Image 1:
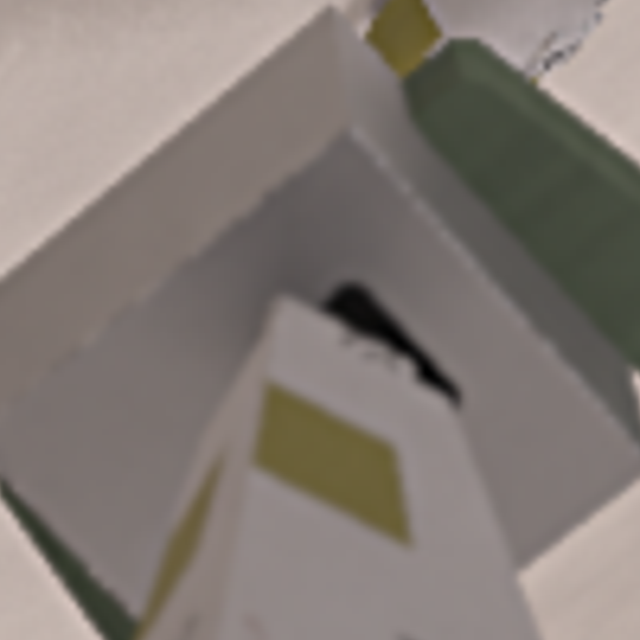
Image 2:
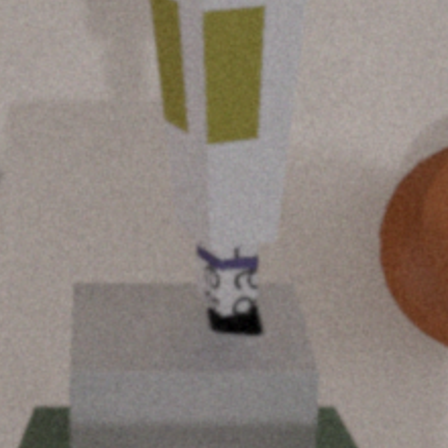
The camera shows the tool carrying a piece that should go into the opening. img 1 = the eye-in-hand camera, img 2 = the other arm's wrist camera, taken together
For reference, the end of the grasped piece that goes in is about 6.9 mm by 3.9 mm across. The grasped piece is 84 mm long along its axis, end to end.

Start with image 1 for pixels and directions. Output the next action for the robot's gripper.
Tilt the piece's tail end 2° to the right, pivoting on its tip. Roll it 20° clockwise, as seen from its tail end. Move the piece 0.0018 m to the right and 0.0014 m away from the viewer. Then push it straight in.
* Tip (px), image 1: (324, 352)
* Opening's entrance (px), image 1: (368, 372)
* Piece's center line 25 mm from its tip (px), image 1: (326, 594)
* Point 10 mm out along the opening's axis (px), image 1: (381, 465)
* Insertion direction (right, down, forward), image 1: [-0.01, -0.49, 0.87]
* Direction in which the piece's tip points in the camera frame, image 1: [0.03, -0.48, 0.88]
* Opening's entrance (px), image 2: (234, 319)
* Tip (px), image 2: (225, 306)
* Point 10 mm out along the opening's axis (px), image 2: (238, 219)
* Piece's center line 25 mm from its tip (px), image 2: (225, 45)
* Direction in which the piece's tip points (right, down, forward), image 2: [0.03, 0.93, 0.37]
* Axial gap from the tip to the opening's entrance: 0.0004 m
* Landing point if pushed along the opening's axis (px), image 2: (225, 310)
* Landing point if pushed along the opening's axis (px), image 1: (324, 348)
